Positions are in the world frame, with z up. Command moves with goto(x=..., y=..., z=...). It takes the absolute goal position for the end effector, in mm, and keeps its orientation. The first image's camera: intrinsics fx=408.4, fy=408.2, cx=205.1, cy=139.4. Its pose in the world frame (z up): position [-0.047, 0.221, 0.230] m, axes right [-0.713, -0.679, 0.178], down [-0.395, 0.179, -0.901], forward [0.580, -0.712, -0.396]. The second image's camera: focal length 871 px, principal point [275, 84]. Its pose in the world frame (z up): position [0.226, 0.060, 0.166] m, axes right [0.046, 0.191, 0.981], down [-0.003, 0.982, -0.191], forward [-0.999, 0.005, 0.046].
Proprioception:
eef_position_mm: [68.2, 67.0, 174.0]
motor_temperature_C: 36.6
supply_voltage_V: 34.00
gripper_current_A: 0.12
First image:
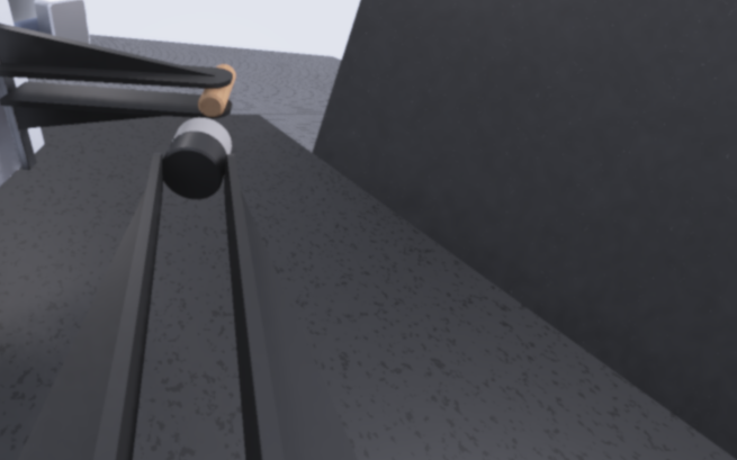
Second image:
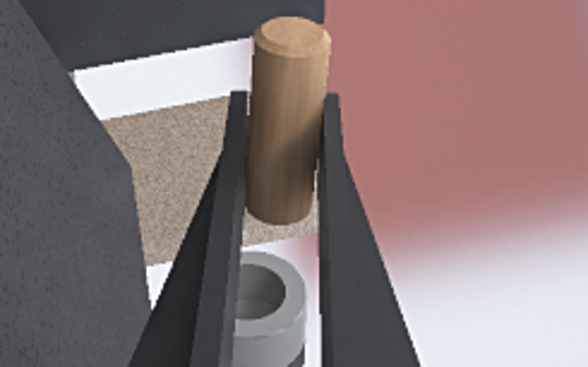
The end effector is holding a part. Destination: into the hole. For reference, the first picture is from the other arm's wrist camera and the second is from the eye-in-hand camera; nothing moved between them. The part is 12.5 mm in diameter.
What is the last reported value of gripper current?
0.12 A
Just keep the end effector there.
goto(x=68.2, y=67.0, z=174.0)
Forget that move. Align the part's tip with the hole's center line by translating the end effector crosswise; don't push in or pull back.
goto(x=66.9, y=65.2, z=169.0)
